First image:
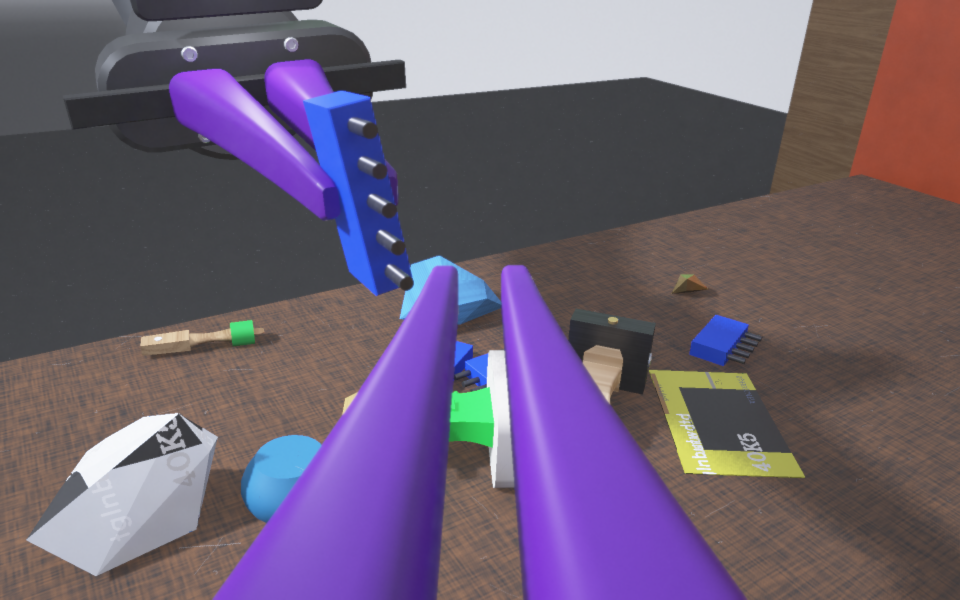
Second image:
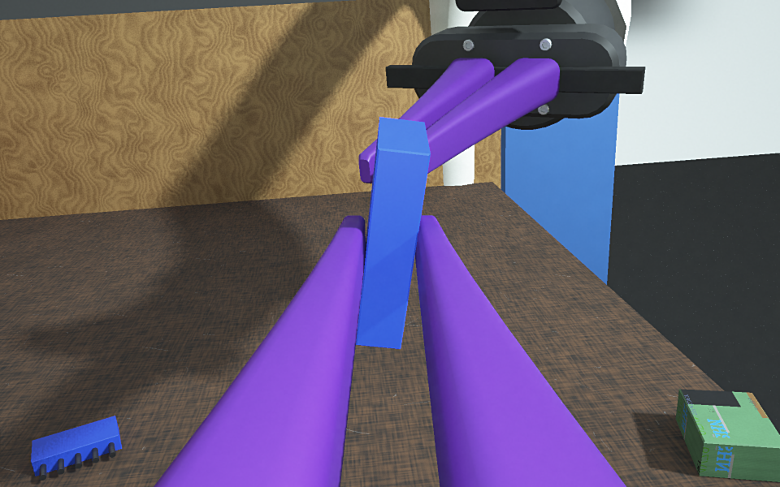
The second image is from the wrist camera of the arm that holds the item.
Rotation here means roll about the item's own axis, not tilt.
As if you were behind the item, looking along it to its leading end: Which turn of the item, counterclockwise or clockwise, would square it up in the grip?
Counterclockwise
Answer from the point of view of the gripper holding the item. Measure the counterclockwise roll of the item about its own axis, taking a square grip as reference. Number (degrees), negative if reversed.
-6.7
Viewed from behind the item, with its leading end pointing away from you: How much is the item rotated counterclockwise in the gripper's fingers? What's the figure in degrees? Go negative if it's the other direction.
-6.7
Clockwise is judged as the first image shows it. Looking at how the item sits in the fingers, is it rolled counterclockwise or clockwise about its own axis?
Counterclockwise
